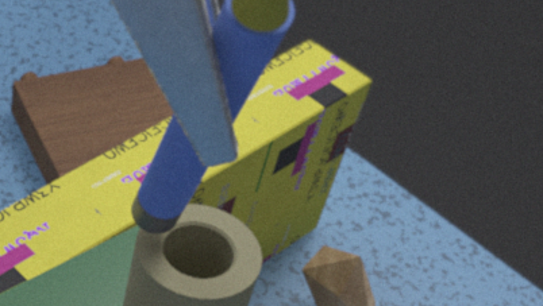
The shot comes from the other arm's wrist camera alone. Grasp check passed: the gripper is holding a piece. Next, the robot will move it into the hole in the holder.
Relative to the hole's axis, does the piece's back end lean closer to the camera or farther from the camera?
Closer
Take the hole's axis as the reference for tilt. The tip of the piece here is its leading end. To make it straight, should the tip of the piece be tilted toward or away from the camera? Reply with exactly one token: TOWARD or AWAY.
TOWARD
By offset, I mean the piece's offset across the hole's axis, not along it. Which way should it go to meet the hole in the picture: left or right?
Right
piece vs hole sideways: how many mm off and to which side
11.3 mm, left
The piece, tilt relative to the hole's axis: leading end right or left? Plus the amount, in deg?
Left, 7 degrees
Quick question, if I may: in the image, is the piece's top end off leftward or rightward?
It is off 7° rightward.
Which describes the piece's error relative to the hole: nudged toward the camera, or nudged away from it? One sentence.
It's nudged away from the camera.
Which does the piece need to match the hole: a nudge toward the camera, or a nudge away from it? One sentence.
It needs a nudge toward the camera.
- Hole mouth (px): [198, 249]
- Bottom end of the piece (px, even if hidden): [154, 213]
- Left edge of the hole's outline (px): [163, 241]
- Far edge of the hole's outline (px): [204, 224]
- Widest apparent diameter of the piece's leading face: 40 px
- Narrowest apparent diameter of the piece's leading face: 35 px
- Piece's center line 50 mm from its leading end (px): [210, 104]
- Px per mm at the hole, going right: 4.6
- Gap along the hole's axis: 5.5 mm
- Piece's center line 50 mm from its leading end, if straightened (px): [191, 37]
